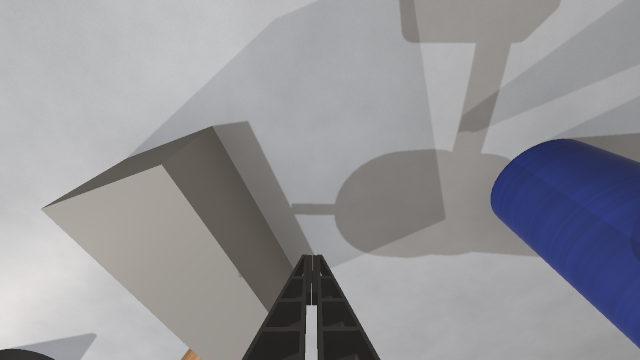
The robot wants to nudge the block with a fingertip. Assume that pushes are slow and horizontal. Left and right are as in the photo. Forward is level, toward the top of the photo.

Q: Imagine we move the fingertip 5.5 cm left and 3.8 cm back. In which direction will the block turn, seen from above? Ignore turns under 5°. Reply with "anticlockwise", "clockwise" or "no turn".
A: clockwise

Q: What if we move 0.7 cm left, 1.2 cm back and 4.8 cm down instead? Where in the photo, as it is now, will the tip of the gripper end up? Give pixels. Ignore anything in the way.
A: (303, 224)

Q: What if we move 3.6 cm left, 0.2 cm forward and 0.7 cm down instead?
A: (249, 250)

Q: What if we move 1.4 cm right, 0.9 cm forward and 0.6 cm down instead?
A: (336, 241)

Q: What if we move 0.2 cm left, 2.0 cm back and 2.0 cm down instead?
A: (310, 261)
